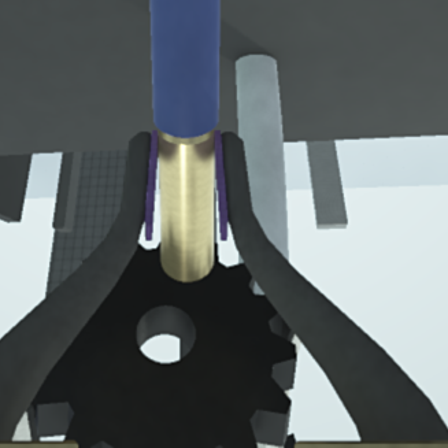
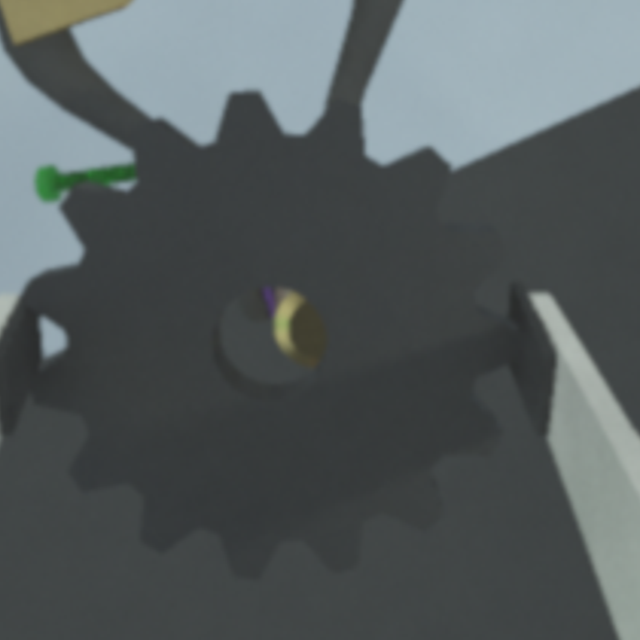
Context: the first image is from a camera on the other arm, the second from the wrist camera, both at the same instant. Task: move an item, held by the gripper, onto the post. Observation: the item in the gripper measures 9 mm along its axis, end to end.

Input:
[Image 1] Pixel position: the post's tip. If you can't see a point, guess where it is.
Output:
x=187, y=264
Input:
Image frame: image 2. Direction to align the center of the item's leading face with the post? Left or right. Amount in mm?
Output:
Right, 5.7 mm
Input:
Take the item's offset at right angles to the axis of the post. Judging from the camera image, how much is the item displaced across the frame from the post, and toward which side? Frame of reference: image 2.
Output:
5.7 mm toward the left
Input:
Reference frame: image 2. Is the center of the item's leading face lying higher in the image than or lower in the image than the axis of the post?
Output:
Higher
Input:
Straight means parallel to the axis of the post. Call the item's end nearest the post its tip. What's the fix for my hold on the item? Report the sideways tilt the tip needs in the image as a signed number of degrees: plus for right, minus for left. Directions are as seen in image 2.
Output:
-3.2°
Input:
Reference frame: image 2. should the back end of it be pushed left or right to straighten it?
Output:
right
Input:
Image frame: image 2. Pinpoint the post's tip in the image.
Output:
x=318, y=328
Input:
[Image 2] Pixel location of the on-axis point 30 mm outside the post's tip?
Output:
x=329, y=381
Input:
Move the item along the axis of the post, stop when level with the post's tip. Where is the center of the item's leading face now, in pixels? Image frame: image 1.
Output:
x=164, y=281
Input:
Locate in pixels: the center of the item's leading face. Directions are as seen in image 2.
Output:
x=274, y=330
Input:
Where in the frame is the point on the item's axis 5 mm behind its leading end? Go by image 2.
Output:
x=271, y=338
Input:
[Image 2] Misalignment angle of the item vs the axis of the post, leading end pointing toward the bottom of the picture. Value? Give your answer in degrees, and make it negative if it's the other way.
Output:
0.3
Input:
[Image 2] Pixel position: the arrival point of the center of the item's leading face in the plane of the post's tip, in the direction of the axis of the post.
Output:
x=274, y=310
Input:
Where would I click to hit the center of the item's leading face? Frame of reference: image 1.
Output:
x=165, y=332
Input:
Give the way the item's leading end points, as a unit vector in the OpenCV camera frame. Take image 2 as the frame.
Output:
[0.06, -0.16, 0.99]
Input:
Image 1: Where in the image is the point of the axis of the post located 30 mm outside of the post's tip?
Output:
x=188, y=367
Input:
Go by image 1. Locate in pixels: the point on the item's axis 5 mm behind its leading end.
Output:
x=165, y=350
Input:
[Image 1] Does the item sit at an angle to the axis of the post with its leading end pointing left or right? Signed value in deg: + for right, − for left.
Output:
3.0
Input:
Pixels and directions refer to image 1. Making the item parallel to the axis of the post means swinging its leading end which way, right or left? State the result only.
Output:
Left
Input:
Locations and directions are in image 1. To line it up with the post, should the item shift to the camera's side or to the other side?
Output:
the other side
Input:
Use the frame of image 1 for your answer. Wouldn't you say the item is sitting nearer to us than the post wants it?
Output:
Yes
